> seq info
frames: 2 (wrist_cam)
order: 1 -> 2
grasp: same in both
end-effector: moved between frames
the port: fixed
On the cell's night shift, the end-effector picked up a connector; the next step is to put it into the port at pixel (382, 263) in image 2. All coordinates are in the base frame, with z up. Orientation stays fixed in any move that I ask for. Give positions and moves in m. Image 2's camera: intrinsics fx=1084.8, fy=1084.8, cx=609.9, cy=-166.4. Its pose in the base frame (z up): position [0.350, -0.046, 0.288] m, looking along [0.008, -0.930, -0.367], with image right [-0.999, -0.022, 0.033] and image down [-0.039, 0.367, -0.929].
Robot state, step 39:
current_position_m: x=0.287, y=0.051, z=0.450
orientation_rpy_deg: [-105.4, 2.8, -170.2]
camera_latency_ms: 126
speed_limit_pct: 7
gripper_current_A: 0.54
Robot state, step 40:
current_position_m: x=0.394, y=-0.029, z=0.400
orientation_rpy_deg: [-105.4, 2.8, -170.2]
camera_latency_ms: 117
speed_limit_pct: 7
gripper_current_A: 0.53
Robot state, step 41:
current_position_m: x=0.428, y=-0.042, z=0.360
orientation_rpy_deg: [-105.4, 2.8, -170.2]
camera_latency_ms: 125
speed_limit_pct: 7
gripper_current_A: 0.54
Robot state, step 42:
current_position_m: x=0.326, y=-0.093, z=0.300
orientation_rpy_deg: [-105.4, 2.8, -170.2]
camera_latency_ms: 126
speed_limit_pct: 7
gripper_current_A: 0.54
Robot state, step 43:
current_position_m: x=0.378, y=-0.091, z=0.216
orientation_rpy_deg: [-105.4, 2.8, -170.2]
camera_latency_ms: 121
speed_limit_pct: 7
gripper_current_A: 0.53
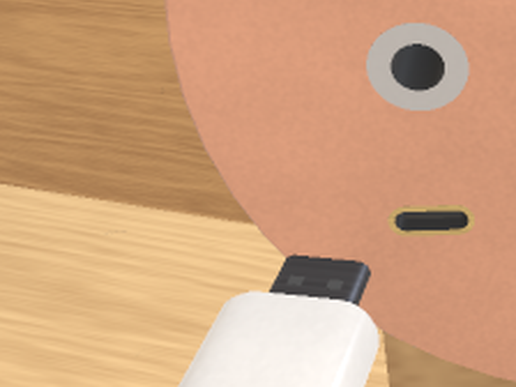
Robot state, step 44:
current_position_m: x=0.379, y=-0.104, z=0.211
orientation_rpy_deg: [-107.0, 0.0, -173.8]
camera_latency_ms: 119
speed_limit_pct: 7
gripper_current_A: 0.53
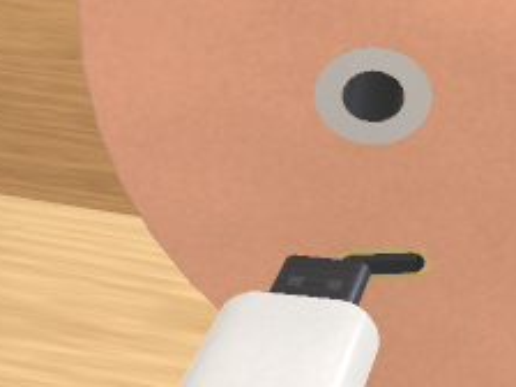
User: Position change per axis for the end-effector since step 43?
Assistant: x=0.001, y=-0.013, z=-0.005

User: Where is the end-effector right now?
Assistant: x=0.379, y=-0.104, z=0.211
